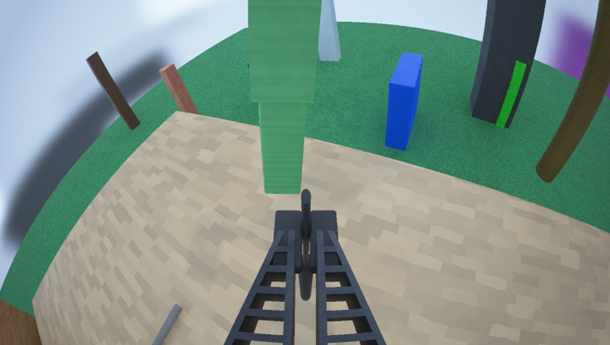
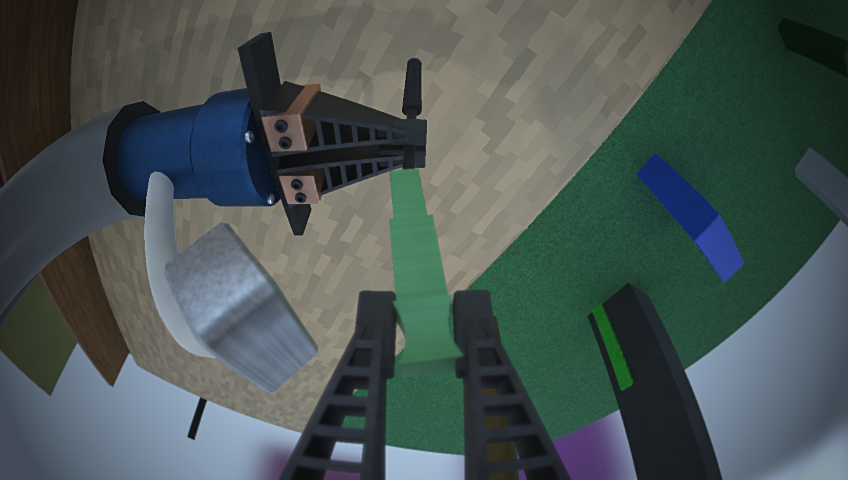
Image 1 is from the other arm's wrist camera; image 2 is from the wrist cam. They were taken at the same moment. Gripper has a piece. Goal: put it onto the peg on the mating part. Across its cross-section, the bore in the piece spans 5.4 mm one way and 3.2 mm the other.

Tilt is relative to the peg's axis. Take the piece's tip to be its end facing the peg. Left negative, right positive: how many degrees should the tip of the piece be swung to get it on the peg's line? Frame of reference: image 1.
4.2°
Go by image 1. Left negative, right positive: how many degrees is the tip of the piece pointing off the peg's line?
-4.2°
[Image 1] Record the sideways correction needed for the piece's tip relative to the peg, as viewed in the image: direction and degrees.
Right, 4.2°
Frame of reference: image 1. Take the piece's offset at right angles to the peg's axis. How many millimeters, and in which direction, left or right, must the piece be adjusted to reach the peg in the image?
5.6 mm, right
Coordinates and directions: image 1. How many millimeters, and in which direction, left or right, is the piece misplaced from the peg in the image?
5.6 mm, left
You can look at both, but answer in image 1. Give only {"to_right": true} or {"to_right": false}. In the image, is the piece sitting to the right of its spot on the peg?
{"to_right": false}
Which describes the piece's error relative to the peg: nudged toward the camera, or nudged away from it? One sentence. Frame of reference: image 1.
It's nudged toward the camera.
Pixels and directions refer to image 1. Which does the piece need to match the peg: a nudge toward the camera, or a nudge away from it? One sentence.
It needs a nudge away from the camera.
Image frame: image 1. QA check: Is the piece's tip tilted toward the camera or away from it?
The tip is tilted 7.0° toward the camera.
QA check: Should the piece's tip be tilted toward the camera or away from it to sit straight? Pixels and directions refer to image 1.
The tip should be tilted 7.0° away from the camera.
